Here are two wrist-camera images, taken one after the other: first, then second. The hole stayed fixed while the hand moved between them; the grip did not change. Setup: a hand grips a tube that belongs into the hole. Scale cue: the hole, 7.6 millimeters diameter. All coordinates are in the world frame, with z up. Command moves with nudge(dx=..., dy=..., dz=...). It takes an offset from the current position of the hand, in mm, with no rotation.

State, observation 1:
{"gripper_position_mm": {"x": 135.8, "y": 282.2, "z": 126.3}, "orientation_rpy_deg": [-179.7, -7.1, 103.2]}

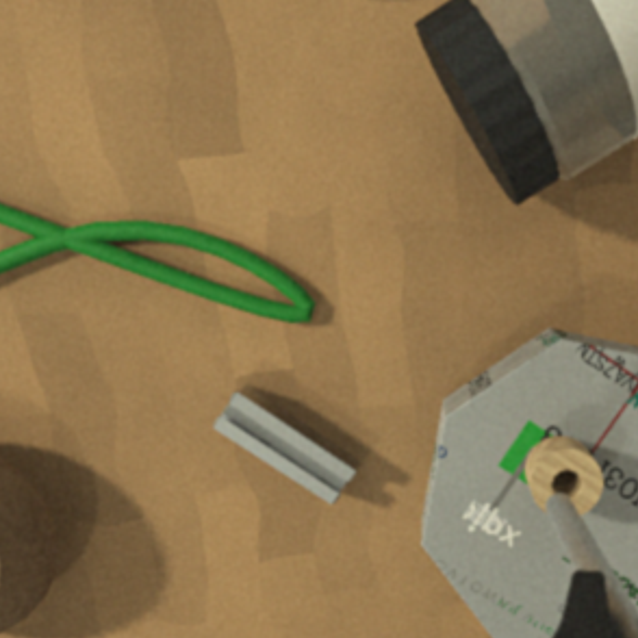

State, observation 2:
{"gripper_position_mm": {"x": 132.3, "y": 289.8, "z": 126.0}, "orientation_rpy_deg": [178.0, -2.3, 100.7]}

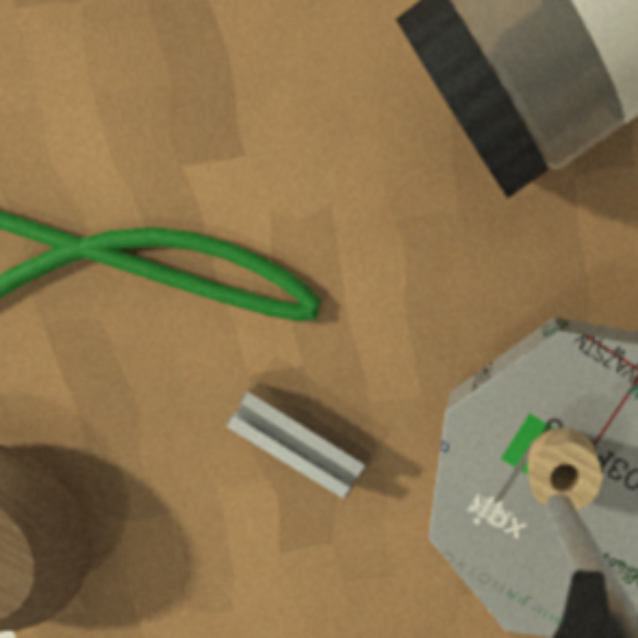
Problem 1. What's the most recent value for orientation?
[178.0, -2.3, 100.7]
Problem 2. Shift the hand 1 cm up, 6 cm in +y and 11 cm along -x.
nudge(dx=-110.0, dy=60.0, dz=10.0)
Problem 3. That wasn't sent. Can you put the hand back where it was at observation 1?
nudge(dx=3.5, dy=-7.6, dz=0.3)
